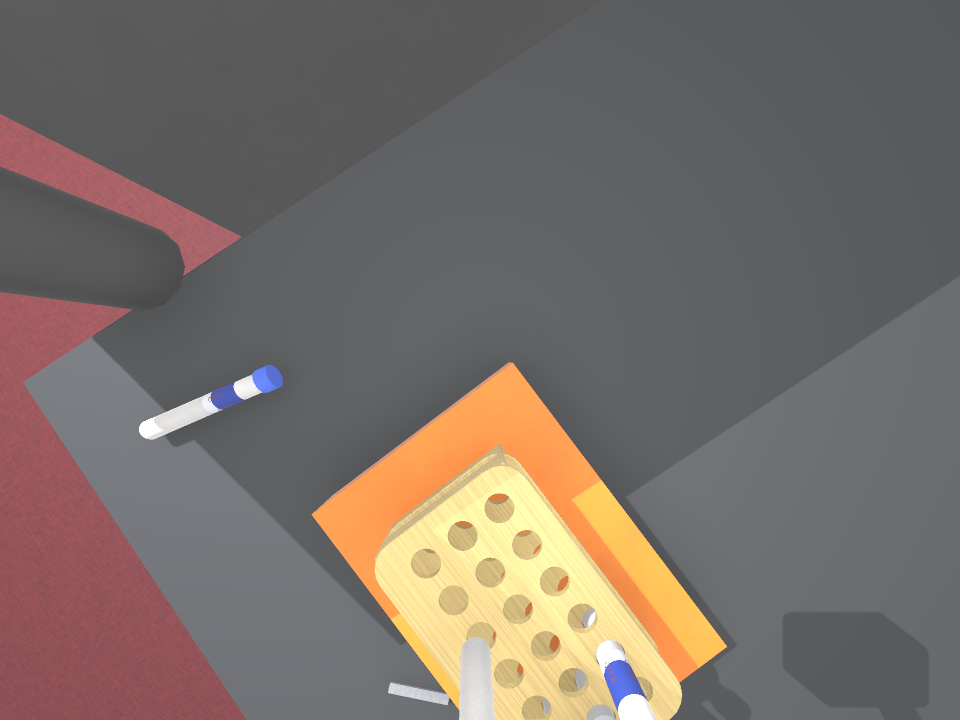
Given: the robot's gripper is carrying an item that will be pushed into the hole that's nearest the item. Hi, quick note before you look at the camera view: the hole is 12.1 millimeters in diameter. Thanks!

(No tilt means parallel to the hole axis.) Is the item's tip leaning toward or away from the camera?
It's leaning toward the camera.
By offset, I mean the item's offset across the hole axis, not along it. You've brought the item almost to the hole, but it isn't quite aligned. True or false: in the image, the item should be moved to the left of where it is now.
False
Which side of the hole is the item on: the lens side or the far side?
the lens side
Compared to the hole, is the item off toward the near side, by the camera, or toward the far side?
Toward the near side, 2.6 mm.
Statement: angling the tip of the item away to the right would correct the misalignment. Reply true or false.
true
